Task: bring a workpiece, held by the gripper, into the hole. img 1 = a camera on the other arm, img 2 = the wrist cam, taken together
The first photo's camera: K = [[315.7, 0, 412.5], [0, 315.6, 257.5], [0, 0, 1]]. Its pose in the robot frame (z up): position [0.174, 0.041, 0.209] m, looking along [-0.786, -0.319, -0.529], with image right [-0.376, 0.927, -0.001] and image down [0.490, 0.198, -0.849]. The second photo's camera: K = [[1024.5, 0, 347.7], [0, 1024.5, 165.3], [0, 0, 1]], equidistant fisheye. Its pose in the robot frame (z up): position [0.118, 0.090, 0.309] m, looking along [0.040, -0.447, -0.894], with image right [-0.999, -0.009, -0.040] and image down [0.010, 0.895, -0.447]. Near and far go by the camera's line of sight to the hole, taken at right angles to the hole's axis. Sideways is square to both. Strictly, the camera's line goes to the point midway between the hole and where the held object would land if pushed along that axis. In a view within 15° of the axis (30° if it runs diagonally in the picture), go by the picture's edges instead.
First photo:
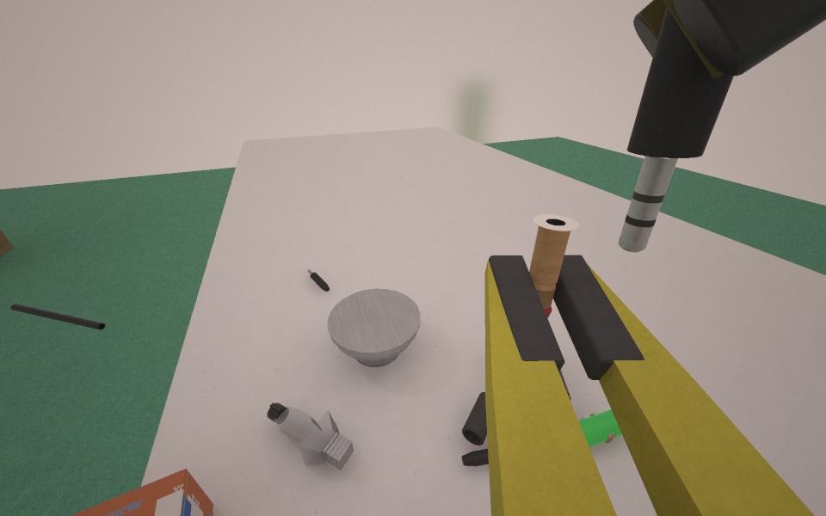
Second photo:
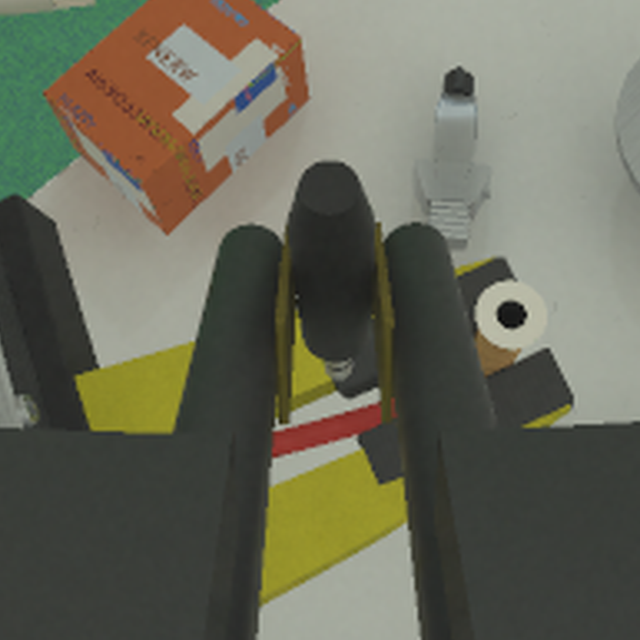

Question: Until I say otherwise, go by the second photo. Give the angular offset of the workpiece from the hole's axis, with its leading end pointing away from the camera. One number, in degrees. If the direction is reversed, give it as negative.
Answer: -1.6

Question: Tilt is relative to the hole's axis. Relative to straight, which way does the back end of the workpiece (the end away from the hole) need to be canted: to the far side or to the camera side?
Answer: Camera side

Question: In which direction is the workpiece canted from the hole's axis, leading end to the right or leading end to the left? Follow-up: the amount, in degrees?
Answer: Right, 1.4 degrees

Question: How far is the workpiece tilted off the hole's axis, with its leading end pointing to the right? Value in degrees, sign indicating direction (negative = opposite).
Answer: 1.4

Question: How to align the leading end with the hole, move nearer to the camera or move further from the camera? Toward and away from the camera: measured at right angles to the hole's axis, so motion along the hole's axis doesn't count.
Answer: Further

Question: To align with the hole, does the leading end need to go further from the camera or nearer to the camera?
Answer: Further
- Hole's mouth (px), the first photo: (555, 222)
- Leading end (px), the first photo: (630, 248)
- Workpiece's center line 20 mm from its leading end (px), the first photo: (680, 99)
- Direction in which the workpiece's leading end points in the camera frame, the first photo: [0.04, 0.87, 0.48]
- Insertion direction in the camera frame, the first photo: [0.00, 0.88, 0.48]
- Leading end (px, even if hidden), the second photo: (338, 368)
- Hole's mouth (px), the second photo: (511, 314)
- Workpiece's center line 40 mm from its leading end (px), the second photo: (331, 227)
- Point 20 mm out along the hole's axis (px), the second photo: (537, 257)
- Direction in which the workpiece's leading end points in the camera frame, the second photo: [0.01, 0.49, 0.87]
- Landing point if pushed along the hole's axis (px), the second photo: (338, 381)
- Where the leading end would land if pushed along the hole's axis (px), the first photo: (617, 282)

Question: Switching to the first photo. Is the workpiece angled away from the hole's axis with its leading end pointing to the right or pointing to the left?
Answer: Right

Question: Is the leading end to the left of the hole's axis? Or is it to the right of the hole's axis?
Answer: Right

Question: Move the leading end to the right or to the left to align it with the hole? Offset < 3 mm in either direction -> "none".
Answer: Left
